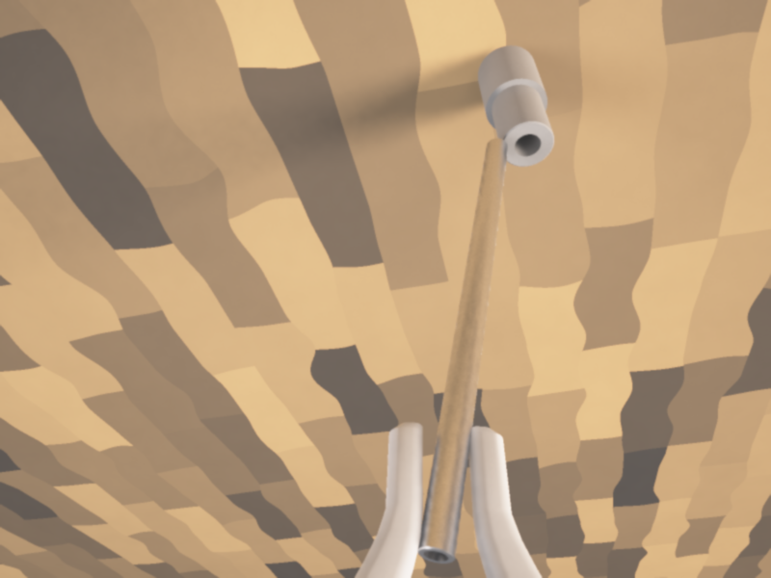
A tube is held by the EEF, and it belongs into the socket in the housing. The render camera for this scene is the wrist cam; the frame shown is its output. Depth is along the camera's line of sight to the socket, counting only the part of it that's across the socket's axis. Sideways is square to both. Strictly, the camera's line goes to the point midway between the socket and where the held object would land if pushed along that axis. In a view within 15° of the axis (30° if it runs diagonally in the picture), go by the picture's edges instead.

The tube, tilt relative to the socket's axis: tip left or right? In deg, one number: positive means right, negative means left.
12
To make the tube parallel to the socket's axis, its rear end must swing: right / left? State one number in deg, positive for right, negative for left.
12
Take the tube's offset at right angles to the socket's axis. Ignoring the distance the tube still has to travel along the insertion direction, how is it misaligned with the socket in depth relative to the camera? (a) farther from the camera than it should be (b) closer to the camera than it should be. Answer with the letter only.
b
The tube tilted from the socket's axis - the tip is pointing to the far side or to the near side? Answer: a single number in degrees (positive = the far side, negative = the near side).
5
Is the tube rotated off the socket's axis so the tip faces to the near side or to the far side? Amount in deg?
Far side, 5°
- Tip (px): (497, 147)
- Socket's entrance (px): (527, 145)
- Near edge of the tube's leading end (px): (494, 138)
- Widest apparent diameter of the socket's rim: 27 px
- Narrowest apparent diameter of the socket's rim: 21 px
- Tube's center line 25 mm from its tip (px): (489, 197)
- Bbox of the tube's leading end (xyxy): [486, 138, 508, 156]
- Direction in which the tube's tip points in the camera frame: [0.20, -0.73, 0.66]
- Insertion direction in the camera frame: [-0.01, -0.74, 0.67]
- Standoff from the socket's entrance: 2 mm
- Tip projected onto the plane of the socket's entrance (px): (496, 144)
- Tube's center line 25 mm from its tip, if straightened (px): (509, 199)
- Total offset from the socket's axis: 10 mm
